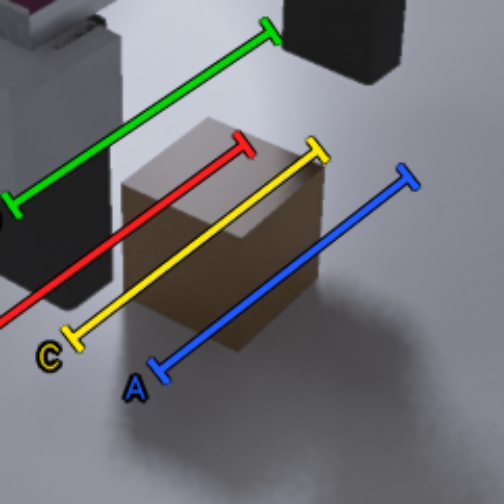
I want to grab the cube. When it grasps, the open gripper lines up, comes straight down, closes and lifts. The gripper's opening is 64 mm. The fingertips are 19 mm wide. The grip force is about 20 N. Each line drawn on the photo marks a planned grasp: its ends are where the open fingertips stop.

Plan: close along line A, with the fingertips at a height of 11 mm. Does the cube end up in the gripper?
Yes
